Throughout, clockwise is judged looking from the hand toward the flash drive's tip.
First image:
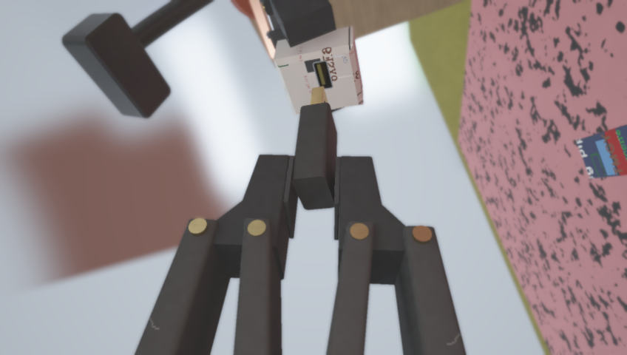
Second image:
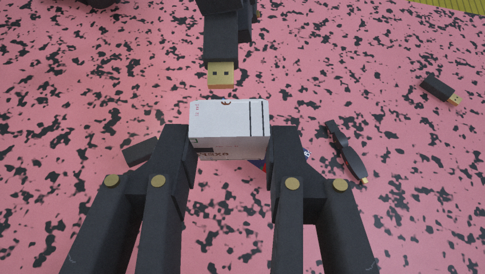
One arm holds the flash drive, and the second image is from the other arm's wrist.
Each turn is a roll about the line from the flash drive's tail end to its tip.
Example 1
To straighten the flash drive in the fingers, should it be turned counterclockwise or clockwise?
Clockwise
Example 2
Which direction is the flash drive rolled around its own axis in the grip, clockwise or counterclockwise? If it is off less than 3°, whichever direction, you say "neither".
Counterclockwise
